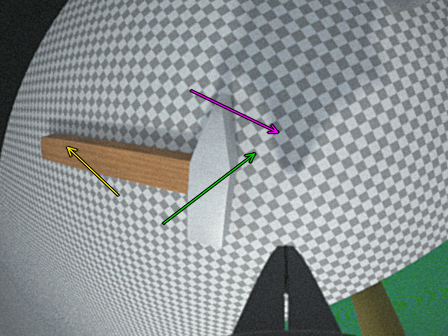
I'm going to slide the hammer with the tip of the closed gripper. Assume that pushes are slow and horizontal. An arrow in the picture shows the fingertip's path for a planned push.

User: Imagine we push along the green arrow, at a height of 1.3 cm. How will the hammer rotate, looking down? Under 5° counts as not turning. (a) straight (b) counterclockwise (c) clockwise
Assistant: b
